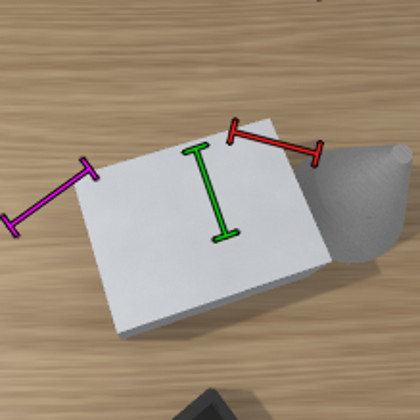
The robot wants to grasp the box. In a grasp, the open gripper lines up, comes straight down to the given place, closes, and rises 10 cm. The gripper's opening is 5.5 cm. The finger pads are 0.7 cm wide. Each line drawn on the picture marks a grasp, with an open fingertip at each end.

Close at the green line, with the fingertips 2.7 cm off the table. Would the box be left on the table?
Yes
